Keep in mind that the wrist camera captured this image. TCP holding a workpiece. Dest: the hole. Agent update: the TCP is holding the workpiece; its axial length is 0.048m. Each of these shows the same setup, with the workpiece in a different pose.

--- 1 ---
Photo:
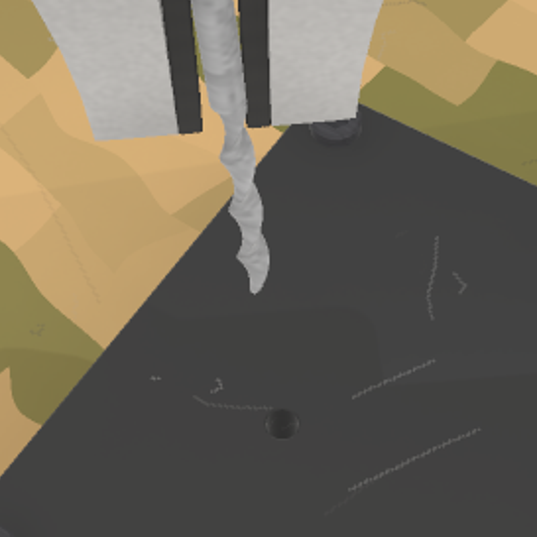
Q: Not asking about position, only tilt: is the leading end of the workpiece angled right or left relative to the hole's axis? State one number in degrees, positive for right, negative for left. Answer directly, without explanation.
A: 3
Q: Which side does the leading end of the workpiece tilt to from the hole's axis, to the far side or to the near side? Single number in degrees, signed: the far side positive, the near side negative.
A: 0
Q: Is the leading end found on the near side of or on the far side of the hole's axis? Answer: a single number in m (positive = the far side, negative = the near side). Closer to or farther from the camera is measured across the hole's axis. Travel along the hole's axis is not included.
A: 0.0027
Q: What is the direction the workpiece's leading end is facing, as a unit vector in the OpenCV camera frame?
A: [0.13, 0.51, 0.85]

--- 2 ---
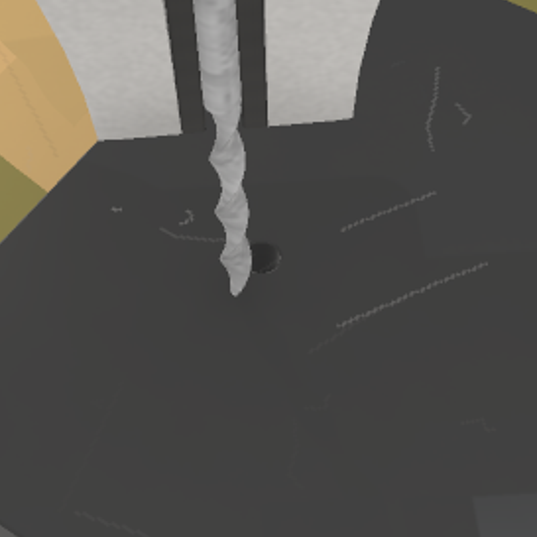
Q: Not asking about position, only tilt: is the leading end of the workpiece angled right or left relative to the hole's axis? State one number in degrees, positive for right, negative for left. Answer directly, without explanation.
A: 2
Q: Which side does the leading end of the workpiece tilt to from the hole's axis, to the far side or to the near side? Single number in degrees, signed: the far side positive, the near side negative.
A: 2
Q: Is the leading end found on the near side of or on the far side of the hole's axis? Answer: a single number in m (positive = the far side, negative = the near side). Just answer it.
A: -0.0037
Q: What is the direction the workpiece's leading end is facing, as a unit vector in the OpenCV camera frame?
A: [0.07, 0.52, 0.85]

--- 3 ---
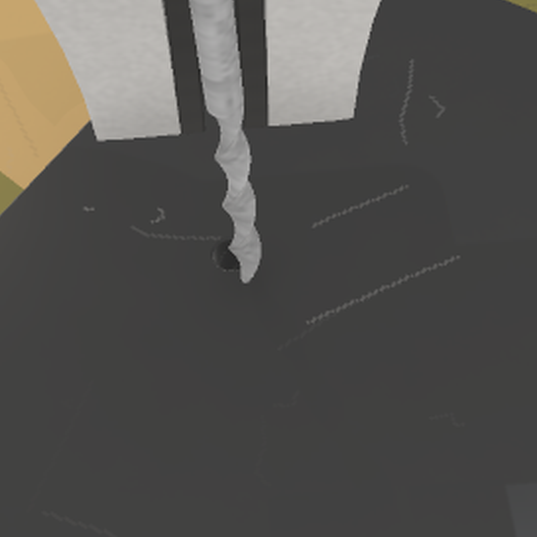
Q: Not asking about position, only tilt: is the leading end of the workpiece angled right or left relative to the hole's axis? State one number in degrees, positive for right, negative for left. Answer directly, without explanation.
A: 2
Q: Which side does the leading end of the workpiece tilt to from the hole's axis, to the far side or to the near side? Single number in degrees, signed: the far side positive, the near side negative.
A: 5
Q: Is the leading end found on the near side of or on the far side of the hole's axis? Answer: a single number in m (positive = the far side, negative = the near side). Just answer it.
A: -0.0023
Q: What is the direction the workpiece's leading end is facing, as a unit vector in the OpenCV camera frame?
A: [0.11, 0.46, 0.88]

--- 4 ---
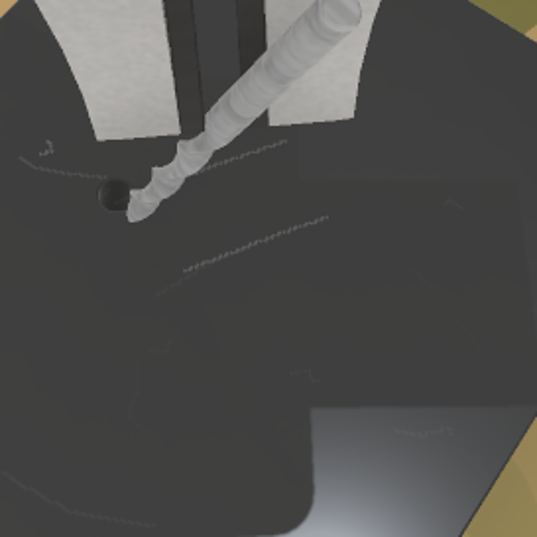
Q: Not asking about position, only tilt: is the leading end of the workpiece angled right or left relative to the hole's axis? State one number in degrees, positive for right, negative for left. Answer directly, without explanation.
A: -14
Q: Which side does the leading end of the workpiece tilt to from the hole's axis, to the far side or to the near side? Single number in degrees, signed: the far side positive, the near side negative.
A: 11
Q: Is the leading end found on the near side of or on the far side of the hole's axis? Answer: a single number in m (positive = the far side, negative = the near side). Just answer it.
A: -0.0036
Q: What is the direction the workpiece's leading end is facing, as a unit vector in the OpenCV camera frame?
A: [-0.32, 0.19, 0.93]

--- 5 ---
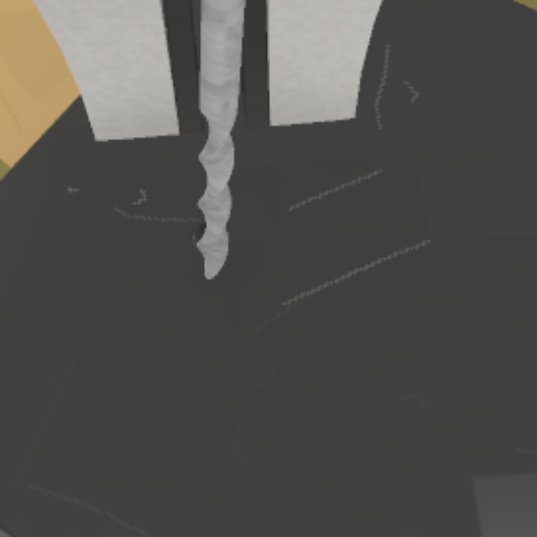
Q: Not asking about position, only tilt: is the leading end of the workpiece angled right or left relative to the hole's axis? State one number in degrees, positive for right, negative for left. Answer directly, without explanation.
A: -3
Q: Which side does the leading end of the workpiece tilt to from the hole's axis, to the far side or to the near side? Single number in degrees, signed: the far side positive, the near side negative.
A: 4
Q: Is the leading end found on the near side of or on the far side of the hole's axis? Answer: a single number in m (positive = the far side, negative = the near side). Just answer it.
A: -0.0056
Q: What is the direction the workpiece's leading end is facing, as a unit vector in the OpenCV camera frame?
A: [-0.01, 0.44, 0.90]

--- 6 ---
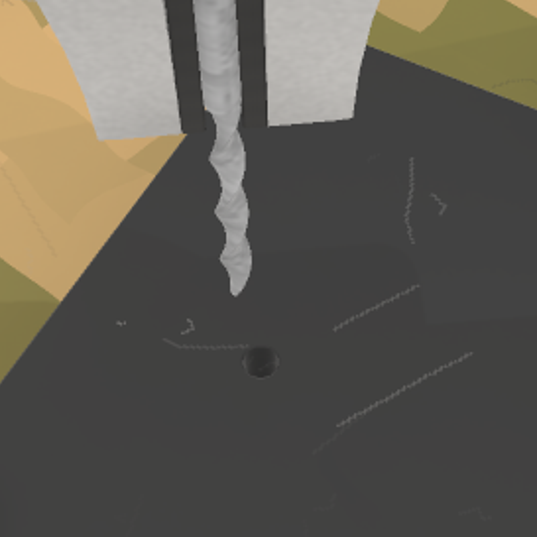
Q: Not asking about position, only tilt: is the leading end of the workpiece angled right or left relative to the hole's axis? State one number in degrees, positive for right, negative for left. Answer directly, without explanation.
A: 0
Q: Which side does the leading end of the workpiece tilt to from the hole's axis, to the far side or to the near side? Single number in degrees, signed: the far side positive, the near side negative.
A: 0
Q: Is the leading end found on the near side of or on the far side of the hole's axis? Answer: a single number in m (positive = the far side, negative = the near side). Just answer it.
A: 0.0014
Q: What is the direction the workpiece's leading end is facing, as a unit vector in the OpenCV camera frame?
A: [0.07, 0.52, 0.85]

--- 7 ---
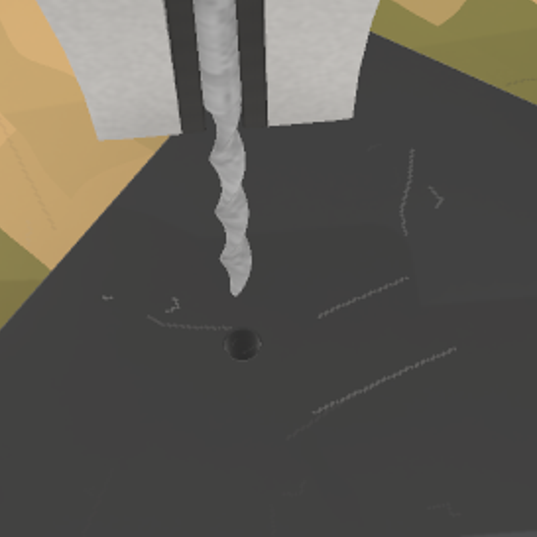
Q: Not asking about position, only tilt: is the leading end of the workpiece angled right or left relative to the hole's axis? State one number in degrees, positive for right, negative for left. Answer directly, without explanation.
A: 0
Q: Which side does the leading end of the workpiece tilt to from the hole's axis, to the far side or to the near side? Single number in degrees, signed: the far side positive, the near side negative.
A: 0
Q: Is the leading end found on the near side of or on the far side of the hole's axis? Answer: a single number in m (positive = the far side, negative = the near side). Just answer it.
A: 0.0000
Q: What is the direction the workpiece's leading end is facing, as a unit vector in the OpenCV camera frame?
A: [0.07, 0.52, 0.85]

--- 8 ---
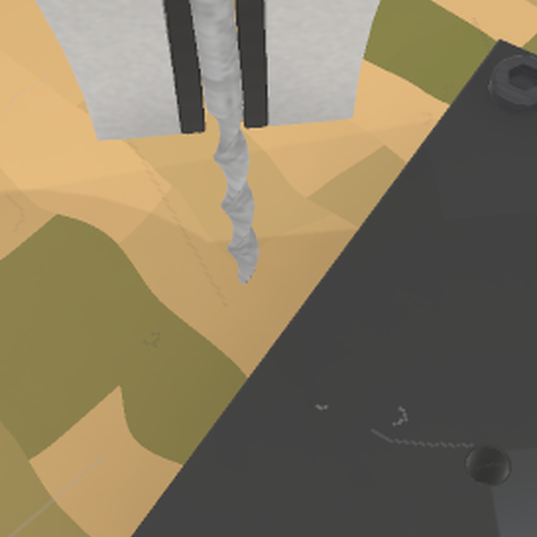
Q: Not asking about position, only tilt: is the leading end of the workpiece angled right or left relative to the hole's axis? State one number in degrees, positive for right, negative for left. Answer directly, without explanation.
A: 1
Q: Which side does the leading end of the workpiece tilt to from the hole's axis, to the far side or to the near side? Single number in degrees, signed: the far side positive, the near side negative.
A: 2
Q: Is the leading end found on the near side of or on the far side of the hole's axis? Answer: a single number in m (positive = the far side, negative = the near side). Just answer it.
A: 0.0172
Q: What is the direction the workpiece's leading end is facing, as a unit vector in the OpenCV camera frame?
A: [0.10, 0.47, 0.88]
